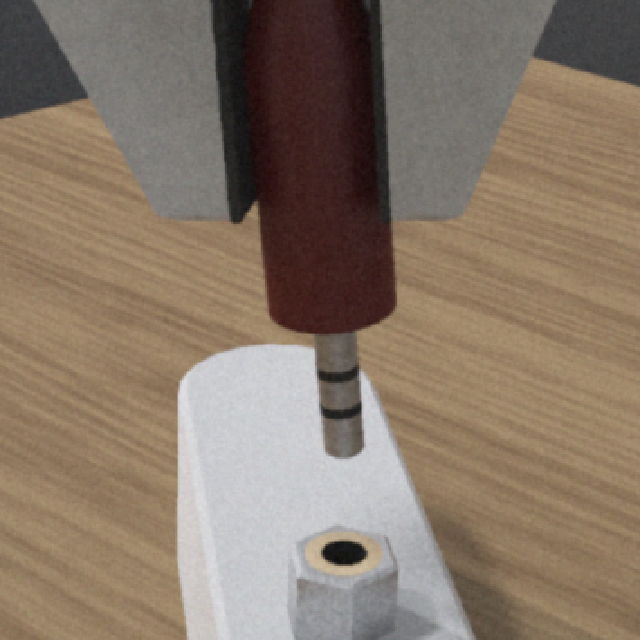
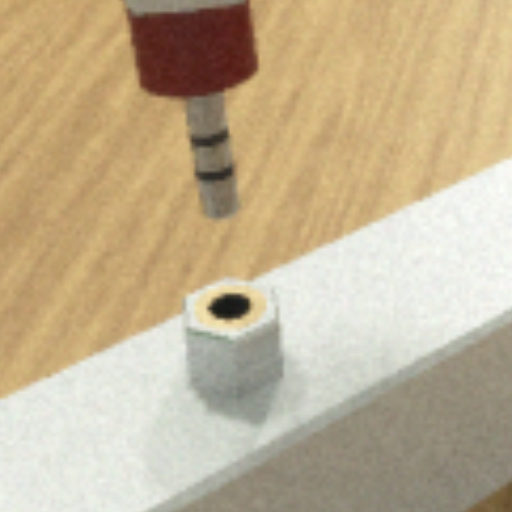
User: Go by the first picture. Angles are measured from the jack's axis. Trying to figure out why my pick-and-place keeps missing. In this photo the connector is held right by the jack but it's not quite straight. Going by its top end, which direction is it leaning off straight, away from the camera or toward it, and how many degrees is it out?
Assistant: Toward the camera, 2°
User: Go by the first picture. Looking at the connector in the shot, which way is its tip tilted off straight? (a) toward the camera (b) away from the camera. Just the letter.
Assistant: b
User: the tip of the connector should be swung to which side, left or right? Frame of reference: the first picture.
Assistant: left
